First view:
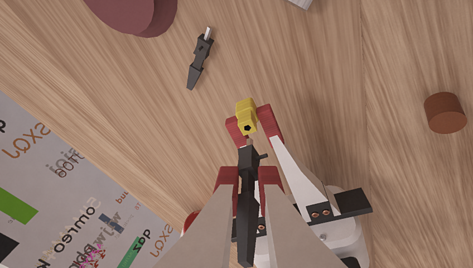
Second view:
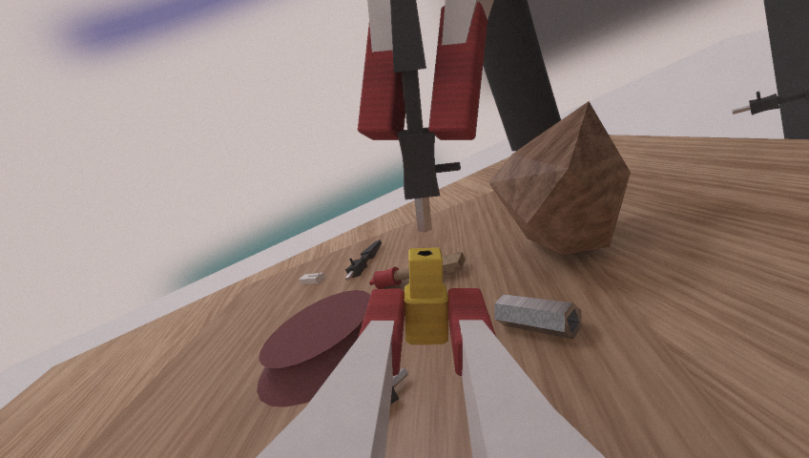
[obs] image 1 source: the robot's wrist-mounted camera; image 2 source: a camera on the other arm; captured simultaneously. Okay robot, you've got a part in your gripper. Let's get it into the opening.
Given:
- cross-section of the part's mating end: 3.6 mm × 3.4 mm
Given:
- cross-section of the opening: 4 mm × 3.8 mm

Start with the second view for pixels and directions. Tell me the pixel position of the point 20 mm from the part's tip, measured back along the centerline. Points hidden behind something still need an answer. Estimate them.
[416, 149]

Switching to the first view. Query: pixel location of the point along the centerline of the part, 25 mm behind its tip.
[248, 176]

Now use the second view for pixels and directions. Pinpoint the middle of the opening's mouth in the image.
[425, 253]

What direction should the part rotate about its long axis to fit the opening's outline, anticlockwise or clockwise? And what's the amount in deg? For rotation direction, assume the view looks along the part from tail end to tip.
Unclear from this view: probably between 27° clockwise and 6° anticlockwise. I'd look again from closer, or from another side.

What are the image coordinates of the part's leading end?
[424, 229]

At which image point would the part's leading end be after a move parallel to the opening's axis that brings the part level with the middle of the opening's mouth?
[425, 257]

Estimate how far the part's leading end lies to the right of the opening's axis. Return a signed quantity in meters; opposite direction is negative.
0.0000

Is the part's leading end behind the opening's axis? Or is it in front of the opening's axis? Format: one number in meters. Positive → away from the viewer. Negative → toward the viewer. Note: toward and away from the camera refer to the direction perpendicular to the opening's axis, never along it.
-0.0031

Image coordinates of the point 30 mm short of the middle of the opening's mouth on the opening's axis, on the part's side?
[423, 135]

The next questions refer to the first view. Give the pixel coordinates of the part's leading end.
[249, 140]

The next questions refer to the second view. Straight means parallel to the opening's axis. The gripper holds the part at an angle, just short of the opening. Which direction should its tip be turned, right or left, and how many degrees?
Left, 4 degrees

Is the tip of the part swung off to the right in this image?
Yes.

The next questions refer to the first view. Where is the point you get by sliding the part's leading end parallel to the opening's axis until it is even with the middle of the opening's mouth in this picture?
[249, 132]

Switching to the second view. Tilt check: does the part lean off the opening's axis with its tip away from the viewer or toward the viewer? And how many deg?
4° away

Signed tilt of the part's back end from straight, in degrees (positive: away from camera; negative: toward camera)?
-4°

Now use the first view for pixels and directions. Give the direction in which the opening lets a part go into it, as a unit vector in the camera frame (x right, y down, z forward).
[0.02, -0.58, 0.81]

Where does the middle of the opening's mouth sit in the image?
[247, 128]

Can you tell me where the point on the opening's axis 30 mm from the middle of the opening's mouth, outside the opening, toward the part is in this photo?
[248, 165]

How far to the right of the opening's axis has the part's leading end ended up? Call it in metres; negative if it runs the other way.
0.0011

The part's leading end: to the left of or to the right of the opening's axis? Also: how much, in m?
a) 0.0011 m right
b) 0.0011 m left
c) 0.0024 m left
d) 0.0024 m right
a

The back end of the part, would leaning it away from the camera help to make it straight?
No
